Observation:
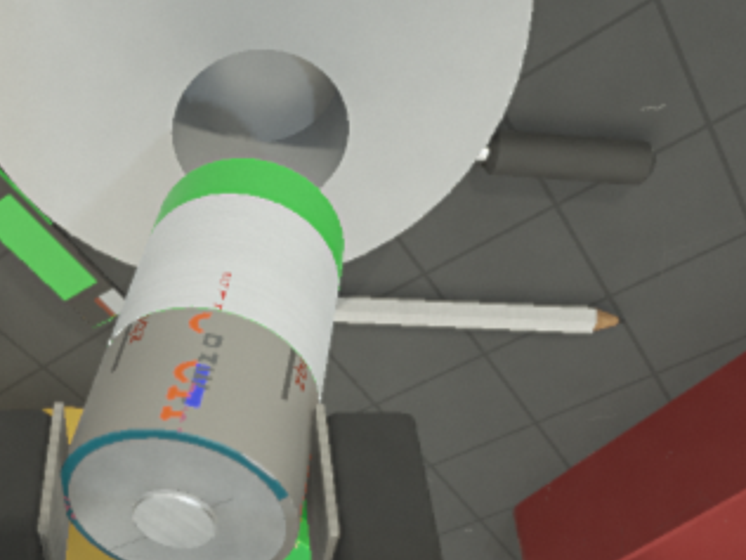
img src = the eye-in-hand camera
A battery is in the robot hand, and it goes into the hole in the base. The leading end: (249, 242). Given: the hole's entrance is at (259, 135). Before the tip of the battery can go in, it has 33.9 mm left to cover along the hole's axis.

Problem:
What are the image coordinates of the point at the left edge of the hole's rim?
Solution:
(171, 136)
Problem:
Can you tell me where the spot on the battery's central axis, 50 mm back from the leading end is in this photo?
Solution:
(192, 454)
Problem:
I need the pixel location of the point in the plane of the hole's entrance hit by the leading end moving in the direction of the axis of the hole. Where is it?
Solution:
(250, 135)
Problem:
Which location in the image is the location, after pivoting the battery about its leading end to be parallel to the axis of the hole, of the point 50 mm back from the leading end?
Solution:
(246, 460)
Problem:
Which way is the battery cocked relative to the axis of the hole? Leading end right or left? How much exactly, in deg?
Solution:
right, 8.8°
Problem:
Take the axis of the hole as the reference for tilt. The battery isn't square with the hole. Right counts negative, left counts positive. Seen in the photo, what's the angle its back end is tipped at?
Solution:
8.8°
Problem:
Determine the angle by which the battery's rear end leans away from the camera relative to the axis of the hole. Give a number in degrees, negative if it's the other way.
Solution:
-0.7
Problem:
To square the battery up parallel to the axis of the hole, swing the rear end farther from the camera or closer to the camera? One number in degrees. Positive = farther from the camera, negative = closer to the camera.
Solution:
0.7
